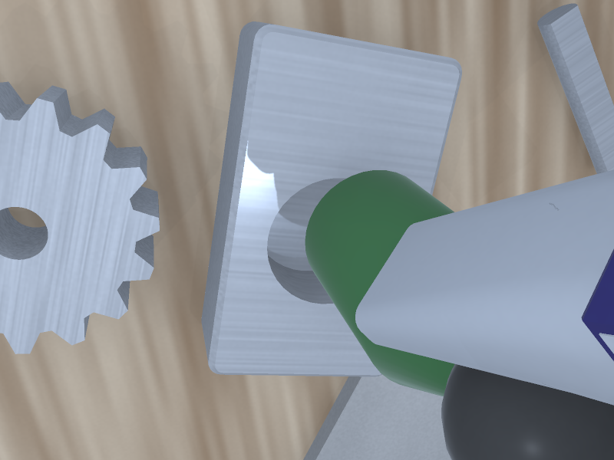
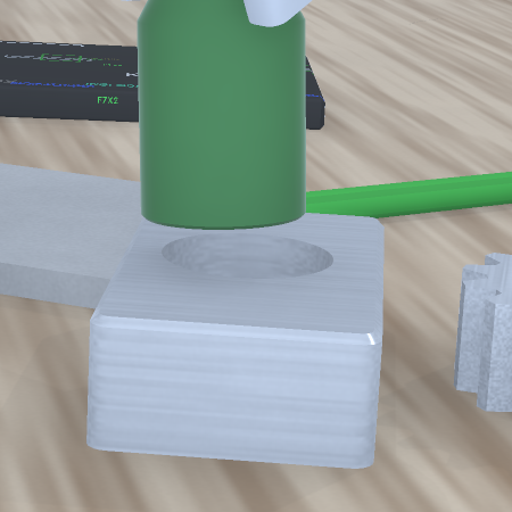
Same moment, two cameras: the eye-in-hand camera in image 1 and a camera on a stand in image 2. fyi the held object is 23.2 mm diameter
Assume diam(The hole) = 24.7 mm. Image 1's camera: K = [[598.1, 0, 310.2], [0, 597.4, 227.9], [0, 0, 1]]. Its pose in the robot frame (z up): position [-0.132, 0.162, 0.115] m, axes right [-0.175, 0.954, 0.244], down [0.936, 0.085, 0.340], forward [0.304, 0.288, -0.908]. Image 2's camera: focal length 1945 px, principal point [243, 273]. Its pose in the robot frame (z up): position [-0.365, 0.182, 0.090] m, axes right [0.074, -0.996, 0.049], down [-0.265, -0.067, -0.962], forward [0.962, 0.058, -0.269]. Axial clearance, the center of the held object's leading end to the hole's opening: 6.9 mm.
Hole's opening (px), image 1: [333, 243]
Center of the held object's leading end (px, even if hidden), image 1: [368, 233]
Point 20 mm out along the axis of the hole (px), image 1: [370, 290]
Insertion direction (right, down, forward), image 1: [-0.24, -0.34, 0.91]
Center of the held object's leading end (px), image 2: [223, 214]
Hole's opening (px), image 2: [247, 254]
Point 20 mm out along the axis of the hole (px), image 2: [254, 117]
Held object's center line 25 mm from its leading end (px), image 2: [221, 36]
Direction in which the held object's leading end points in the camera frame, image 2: [0.01, 0.98, 0.21]
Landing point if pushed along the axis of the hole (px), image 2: [221, 262]
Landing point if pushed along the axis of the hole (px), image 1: [356, 220]
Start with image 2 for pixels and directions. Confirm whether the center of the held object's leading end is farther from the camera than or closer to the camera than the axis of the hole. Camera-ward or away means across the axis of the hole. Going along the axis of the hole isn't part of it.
Closer
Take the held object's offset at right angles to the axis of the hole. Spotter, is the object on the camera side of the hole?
Yes
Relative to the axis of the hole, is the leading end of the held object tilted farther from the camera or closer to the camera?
Closer
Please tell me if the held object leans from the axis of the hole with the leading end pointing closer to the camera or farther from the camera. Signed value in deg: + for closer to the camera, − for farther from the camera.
3
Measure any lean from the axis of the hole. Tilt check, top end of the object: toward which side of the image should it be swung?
Right
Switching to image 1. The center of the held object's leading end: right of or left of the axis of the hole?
Right
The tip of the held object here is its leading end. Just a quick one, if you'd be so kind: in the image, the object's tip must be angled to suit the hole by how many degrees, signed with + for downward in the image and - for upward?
+4°
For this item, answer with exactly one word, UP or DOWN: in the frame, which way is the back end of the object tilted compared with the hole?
DOWN
